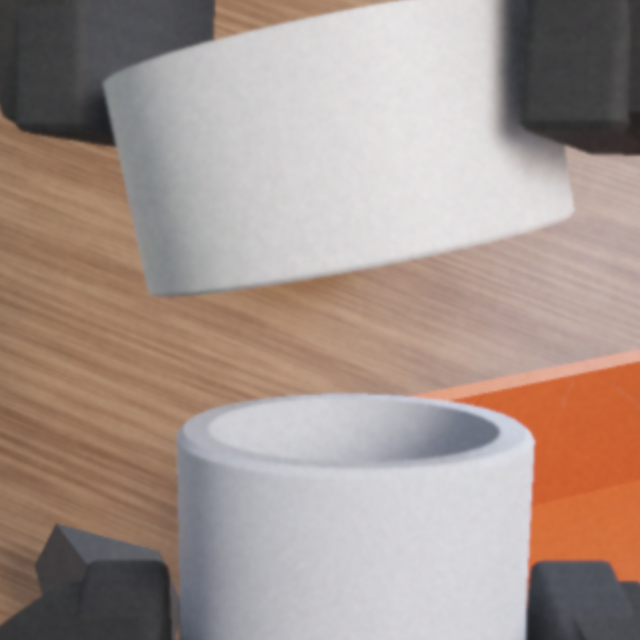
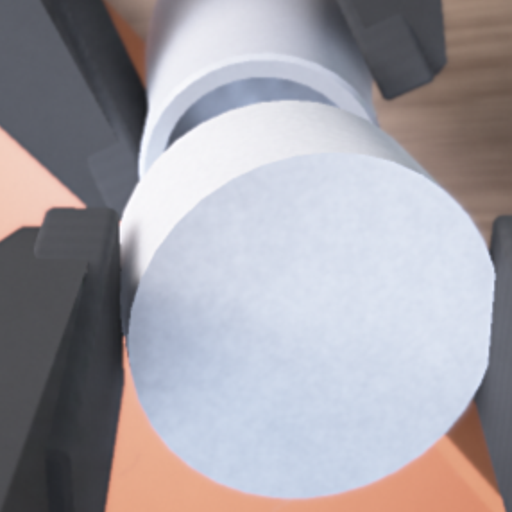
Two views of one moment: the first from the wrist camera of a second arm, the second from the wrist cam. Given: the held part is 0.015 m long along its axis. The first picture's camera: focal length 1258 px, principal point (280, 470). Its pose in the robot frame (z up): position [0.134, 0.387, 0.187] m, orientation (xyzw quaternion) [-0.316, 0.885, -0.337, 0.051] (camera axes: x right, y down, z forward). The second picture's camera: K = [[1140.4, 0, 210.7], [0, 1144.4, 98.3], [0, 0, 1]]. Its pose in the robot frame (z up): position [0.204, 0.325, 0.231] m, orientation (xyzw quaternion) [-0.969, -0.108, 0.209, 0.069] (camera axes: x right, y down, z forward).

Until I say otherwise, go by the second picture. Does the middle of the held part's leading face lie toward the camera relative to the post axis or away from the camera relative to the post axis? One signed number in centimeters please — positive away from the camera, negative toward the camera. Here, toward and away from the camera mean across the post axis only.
0.36
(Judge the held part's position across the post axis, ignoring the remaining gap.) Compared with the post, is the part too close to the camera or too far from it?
Too far
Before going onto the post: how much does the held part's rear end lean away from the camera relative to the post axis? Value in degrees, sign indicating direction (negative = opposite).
-3
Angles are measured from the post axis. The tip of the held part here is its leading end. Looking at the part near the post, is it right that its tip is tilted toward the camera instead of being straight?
No
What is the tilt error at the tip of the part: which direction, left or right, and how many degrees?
Left, 11°
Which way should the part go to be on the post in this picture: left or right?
left
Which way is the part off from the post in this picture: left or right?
right
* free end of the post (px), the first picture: (353, 426)
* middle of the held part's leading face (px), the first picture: (357, 253)
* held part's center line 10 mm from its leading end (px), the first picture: (333, 117)
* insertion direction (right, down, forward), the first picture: [0.00, 0.97, 0.25]
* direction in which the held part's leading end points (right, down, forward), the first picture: [0.19, 0.96, 0.22]
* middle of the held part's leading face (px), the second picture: (278, 258)
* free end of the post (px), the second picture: (263, 173)
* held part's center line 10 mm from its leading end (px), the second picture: (303, 305)
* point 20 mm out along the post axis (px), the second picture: (267, 263)
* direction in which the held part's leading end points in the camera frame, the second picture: [-0.16, -0.28, 0.95]
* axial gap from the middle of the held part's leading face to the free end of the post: 1.24 cm
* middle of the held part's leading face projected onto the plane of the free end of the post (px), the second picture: (275, 204)
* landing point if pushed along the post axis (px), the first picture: (355, 416)
